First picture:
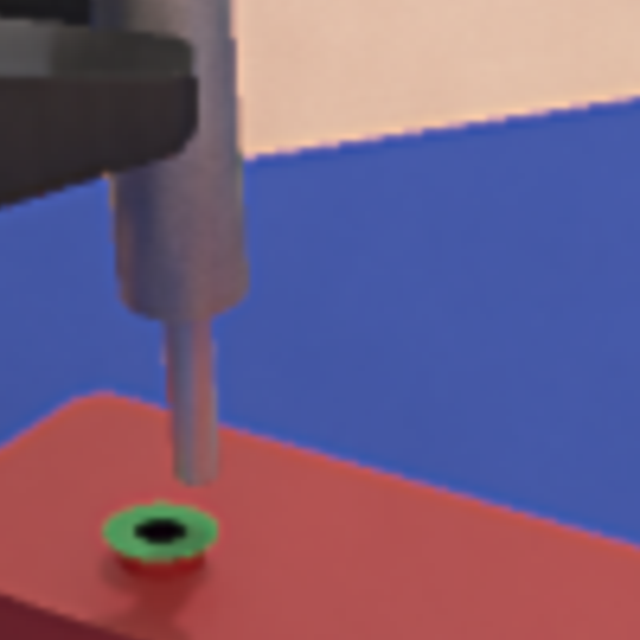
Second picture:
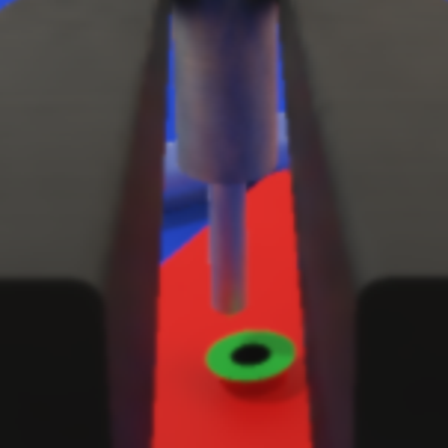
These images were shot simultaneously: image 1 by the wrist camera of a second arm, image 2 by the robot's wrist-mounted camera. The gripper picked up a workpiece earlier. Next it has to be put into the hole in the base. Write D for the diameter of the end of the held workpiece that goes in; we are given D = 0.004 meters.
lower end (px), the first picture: (198, 478)
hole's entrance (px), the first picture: (160, 531)
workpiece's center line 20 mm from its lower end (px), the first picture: (182, 265)
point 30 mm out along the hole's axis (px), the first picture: (157, 190)
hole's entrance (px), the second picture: (250, 355)
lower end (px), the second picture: (229, 308)
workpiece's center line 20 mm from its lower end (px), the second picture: (226, 143)
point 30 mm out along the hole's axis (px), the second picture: (215, 96)
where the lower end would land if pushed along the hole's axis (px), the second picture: (234, 341)
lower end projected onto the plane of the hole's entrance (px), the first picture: (198, 521)
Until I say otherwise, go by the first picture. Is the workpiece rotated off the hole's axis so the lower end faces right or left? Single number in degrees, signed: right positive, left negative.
3.6
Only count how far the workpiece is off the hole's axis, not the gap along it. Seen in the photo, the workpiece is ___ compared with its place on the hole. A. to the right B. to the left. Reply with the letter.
A
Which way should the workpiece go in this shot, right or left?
It should go left.
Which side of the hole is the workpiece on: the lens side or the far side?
the far side
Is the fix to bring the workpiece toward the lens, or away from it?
Toward the lens, 1.7 mm.
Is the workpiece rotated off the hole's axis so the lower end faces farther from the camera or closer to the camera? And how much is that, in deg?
6.1 degrees farther
